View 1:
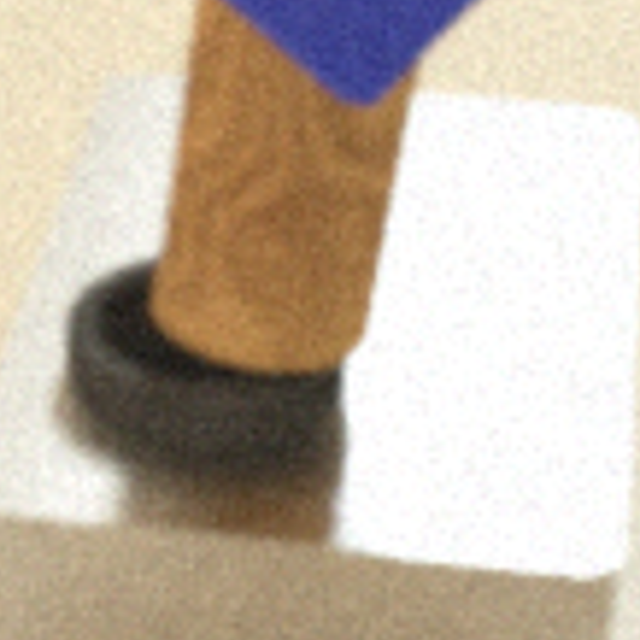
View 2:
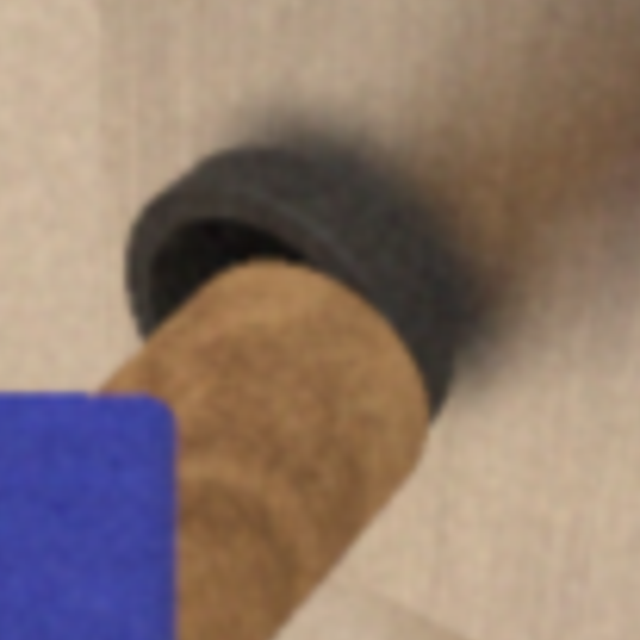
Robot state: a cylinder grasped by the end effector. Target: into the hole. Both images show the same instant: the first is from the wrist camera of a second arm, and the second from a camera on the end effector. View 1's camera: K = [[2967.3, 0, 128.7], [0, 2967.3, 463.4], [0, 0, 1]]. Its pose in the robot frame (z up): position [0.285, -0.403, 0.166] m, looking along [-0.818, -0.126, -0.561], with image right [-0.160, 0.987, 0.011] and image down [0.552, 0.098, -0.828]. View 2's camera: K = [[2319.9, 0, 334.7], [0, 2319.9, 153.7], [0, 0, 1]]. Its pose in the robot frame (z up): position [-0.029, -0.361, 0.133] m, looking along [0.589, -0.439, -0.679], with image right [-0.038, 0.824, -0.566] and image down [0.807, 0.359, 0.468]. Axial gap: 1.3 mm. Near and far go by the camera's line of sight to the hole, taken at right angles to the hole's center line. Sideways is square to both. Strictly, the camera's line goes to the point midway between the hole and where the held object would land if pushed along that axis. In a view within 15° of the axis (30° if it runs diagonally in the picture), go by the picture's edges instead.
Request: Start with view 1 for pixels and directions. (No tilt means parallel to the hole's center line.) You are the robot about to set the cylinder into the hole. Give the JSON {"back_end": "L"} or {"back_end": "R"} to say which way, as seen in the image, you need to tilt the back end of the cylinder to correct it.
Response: {"back_end": "L"}

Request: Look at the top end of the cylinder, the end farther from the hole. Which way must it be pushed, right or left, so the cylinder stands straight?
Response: Left

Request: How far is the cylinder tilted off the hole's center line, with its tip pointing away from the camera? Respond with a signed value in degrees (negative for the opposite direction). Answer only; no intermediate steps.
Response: -4

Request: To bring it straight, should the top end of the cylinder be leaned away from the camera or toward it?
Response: Lean it 4 degrees toward the camera.

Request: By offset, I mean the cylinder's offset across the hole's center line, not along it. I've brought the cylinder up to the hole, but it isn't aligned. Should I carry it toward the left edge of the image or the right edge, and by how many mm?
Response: The left edge, 4 mm

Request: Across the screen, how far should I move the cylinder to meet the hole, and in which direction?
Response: 4 mm to the left

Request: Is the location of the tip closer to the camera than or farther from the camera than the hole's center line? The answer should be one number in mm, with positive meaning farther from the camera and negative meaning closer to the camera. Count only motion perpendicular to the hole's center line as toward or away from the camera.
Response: -1

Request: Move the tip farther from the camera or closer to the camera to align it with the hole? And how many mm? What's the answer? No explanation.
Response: Farther, 1 mm
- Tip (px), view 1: (261,316)
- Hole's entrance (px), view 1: (209,320)
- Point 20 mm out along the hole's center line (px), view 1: (215,107)
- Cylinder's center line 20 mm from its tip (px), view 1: (297,96)
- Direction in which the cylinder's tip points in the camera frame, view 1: [-0.12, 0.86, 0.50]
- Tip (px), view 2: (303,386)
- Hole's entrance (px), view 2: (260,340)
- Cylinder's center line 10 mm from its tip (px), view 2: (226,468)
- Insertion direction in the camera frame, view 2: [0.57, -0.47, 0.68]
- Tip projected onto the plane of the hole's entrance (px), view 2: (315,376)
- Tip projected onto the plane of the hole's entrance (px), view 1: (261,330)

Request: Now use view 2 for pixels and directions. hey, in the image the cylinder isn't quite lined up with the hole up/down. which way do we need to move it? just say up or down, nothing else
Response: up

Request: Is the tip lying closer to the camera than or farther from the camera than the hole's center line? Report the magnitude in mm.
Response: Closer, 2 mm

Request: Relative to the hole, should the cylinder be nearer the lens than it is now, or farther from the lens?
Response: Farther
